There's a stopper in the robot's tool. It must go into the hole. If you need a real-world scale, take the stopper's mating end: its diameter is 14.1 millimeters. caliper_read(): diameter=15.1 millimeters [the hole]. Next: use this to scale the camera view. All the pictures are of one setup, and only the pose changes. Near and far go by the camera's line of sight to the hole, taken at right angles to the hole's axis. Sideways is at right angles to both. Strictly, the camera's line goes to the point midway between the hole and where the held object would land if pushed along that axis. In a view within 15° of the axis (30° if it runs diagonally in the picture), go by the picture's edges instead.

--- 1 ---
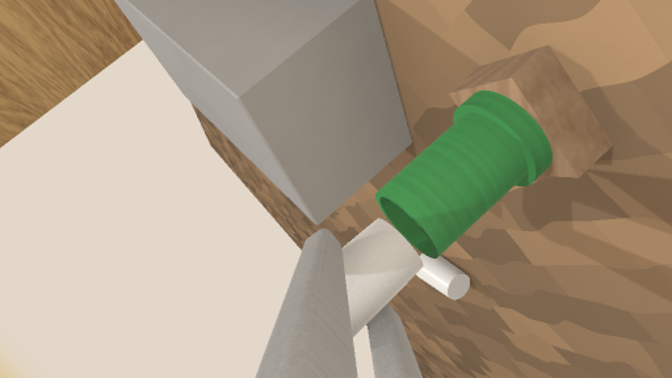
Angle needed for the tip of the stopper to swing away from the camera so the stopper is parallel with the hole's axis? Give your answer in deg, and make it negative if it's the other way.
0
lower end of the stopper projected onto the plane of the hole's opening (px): (411, 232)
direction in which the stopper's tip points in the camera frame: [0.75, -0.65, 0.15]
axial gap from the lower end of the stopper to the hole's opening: 3.3 mm

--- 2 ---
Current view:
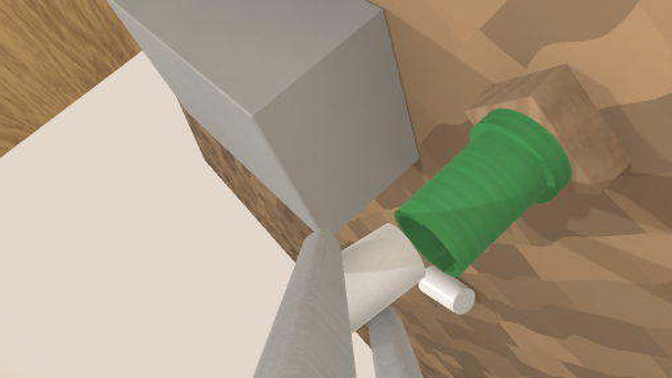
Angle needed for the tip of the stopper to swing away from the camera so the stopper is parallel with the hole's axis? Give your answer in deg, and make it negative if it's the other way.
-4
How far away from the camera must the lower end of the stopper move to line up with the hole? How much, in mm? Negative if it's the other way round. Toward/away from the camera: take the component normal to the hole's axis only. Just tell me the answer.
-1.2
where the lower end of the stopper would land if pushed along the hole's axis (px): (418, 238)
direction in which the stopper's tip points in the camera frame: [0.83, -0.52, 0.22]
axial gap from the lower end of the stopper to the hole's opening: 3.8 mm

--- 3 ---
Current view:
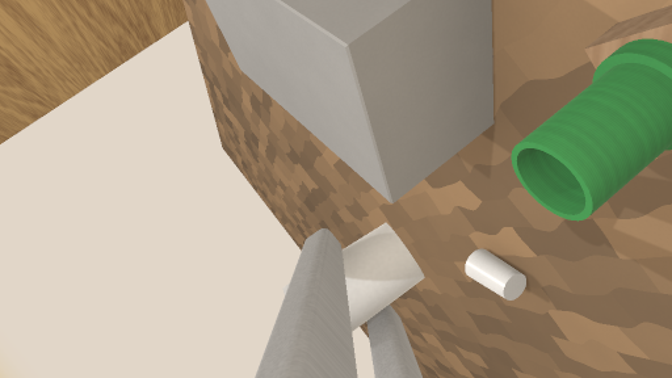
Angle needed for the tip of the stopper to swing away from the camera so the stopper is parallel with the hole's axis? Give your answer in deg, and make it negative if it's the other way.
9
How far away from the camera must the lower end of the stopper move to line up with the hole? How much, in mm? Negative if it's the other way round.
-12.0
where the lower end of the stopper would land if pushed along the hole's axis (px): (499, 172)
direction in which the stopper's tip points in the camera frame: [0.83, -0.56, 0.00]
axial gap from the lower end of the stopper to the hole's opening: 25.9 mm

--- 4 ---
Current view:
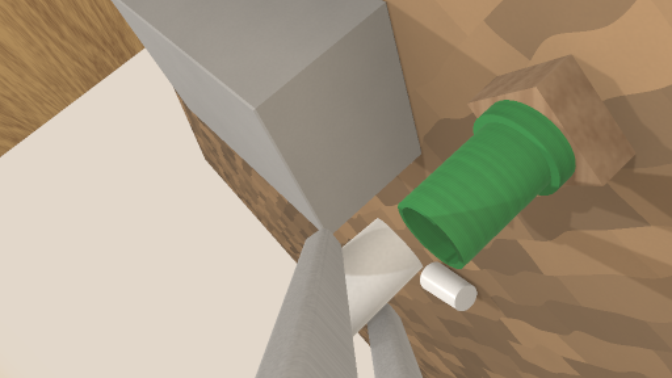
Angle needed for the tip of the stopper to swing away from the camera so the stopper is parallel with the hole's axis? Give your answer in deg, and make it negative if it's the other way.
7
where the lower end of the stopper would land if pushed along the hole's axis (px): (419, 224)
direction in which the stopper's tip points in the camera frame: [0.74, -0.66, 0.06]
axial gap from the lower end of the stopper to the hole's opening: 5.4 mm

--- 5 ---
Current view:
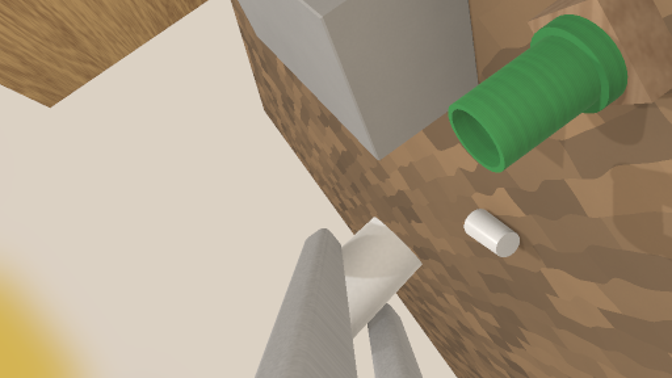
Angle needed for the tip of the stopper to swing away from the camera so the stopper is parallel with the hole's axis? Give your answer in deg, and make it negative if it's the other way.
3
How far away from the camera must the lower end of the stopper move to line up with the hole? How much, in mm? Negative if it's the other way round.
5.0
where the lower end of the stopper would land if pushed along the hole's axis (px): (504, 161)
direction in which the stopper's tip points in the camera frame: [0.71, -0.70, 0.03]
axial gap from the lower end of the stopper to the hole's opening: 26.9 mm

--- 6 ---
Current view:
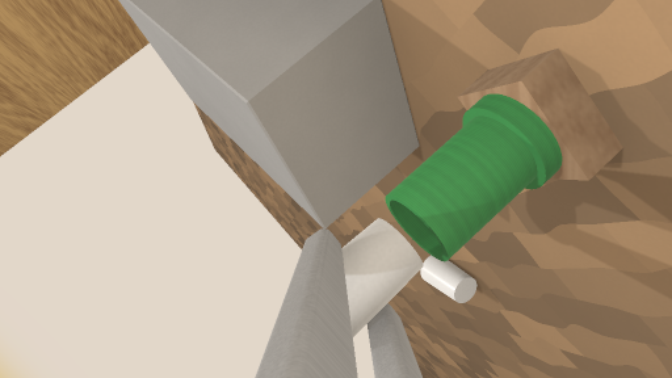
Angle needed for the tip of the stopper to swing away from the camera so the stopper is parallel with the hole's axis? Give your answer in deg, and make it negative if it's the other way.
0
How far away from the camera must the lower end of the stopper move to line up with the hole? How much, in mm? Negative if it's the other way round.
0.0
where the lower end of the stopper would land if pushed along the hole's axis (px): (415, 228)
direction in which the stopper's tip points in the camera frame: [0.75, -0.65, 0.15]
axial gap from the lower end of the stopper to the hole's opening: 4.4 mm

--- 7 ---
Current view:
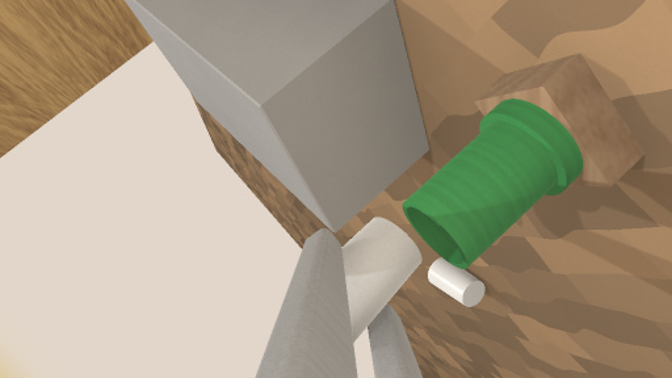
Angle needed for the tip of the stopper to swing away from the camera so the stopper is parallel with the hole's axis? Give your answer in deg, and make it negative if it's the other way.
-9
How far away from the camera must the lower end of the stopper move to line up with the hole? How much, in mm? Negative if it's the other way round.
-3.2
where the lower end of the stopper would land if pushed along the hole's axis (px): (416, 222)
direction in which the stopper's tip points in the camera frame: [0.69, -0.65, 0.32]
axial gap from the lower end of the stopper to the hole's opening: 5.7 mm

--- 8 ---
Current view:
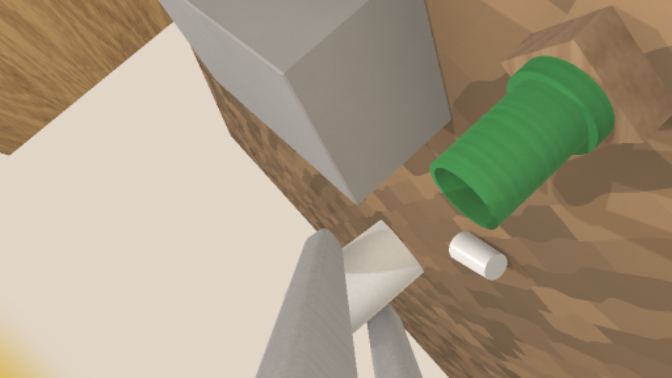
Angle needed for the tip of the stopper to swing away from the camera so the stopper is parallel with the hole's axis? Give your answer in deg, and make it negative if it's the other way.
5
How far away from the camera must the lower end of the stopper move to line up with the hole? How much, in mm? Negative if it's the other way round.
-1.6
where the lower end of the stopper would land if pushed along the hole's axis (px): (456, 194)
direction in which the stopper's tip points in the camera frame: [0.78, -0.63, 0.01]
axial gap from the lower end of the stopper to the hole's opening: 15.3 mm
